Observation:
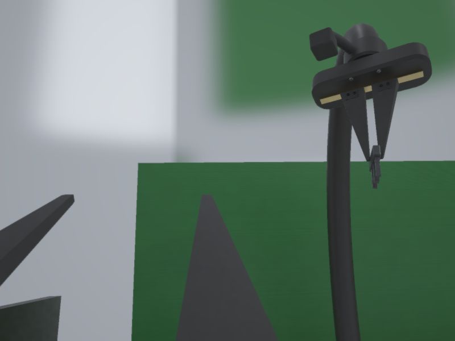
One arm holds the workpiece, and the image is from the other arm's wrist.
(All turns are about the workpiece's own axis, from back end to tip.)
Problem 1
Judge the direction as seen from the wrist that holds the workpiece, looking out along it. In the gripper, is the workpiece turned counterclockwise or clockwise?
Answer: counterclockwise
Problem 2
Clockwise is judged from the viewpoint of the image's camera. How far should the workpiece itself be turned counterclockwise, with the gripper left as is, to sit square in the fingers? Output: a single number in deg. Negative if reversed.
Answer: 21
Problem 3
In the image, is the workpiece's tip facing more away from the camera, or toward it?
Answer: toward
